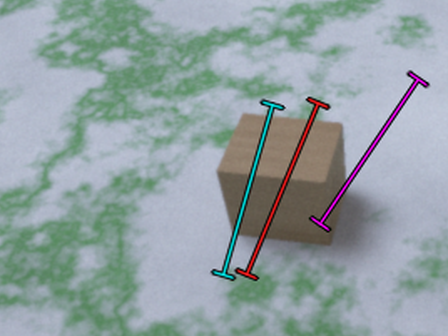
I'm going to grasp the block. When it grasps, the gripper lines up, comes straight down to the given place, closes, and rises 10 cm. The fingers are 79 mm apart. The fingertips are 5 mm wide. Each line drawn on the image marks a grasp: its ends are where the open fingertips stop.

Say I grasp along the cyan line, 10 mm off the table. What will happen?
It's held firmly, and lifts cleanly.
